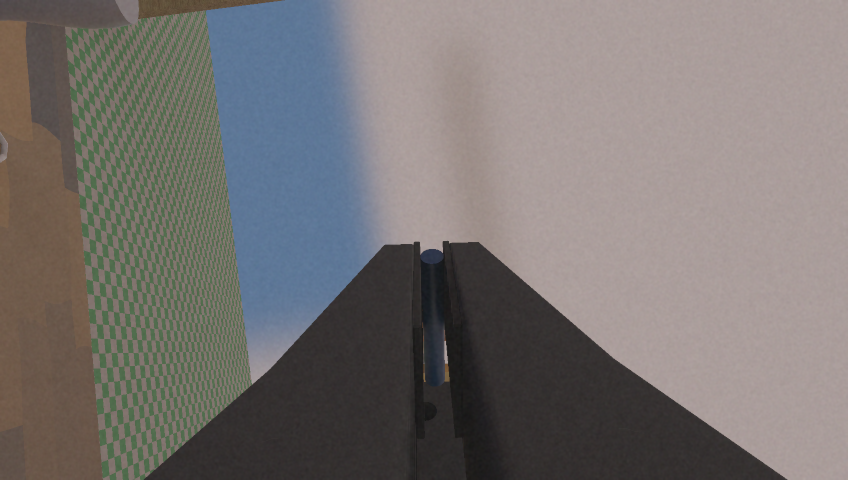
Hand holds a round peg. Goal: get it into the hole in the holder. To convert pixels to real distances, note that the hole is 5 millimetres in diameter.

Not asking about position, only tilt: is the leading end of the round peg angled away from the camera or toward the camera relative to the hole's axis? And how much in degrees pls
away, 1 deg
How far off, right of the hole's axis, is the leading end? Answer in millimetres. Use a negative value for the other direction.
2.2
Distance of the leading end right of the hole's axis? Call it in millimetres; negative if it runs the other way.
2.2
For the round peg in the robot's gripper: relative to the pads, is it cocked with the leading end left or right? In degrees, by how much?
0 deg
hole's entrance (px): [425, 411]
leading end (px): [434, 378]
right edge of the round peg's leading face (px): [444, 378]
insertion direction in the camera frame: [0.03, 0.81, 0.59]
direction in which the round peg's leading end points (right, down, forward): [0.03, 0.79, 0.61]
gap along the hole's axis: 10.2 mm
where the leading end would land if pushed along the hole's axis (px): [435, 410]
